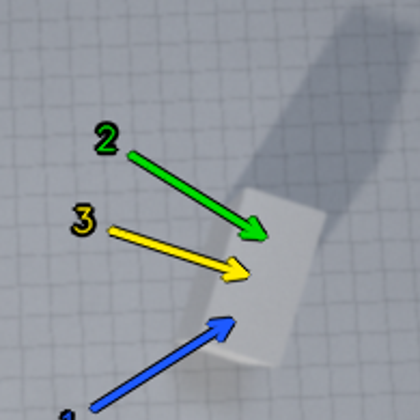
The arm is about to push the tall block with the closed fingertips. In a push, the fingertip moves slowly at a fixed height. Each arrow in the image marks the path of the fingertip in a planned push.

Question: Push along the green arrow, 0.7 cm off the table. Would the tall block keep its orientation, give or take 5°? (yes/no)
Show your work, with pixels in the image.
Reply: The push goes from (131, 155) to (262, 236).
In the image, it goes mostly right.
The center of mass is at (242, 283). Projected to the push's height, it's at (229, 287).
The push's line passes above the center of mass.
Pushing right, above the center of mass, turns it clockwise.
Answer: no
